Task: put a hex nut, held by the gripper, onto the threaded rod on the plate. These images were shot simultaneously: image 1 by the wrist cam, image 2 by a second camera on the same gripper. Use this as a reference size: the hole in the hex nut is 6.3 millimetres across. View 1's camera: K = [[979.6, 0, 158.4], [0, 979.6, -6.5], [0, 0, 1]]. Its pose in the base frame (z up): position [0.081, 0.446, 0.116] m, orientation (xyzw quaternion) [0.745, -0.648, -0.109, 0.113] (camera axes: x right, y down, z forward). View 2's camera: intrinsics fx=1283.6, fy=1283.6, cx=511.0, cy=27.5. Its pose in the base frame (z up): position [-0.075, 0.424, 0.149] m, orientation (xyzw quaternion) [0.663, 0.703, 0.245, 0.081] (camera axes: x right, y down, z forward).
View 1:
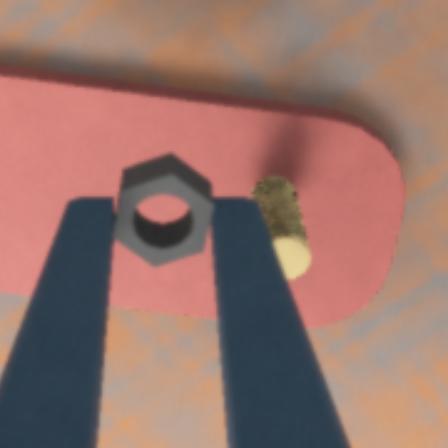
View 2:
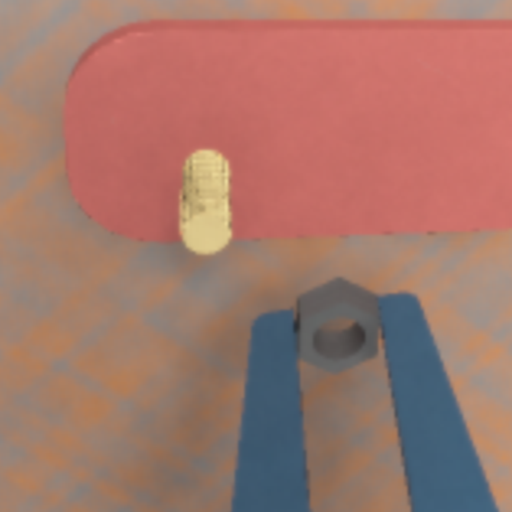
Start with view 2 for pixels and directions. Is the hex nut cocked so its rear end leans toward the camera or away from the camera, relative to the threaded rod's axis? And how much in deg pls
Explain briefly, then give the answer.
If it were straight, the hex nut would be seen about 40° from end-on
It's seen about 40° from end-on
Its rear end leans 40 - 40 = 0°
Final answer: 0 degrees

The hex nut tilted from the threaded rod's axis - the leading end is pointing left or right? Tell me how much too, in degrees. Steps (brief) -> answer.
Leading end at (335, 311)
10 mm back along its center line: (342, 367)
If it were straight, that would be at (343, 367)
The difference has a component of 1.0 px left
At about 8.71 px/mm, that's 1.0 / 8.71 = 0.1 mm
Its rear end leans asin(0.1 / 10) = 1° that way, so its leading end points right
Final answer: Right, 1 degree

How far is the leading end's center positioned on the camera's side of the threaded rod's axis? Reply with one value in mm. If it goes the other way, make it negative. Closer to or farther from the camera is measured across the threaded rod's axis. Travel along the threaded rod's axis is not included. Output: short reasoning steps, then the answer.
View 2: leading end at (335, 311), threaded rod at (206, 235)
View 1: leading end at (163, 196), threaded rod at (285, 259)
Let g be the gap along the axis, d the offset away from view 2's camera, and s the offset to the right in view 2
s ≈ 14.6 mm
In view 2 it looks 10.0 mm out along the axis: 0.58 g + 0.81 d - 0.06 s = 10.0
In view 1 it looks -8.5 mm out along the axis: 0.55 g - 0.81 d - 0.21 s = -8.5
Solving: g = 4.8 mm, d = 10.0 mm
Final answer: -10.0

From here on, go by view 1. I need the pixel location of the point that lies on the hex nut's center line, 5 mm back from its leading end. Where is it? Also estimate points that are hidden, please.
(163, 221)

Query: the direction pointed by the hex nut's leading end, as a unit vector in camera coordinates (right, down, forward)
[0.00, -0.31, 0.95]

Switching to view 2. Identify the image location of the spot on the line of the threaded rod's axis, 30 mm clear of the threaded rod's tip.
(207, 412)

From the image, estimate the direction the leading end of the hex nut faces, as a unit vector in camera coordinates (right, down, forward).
[-0.20, -0.45, 0.87]

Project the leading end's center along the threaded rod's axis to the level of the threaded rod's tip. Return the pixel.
(332, 287)

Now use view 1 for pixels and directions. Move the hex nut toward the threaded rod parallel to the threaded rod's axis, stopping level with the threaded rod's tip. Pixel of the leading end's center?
(163, 175)

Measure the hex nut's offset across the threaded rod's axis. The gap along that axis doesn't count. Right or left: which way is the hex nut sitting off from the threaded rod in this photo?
left

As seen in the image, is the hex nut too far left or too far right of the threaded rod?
Too far left
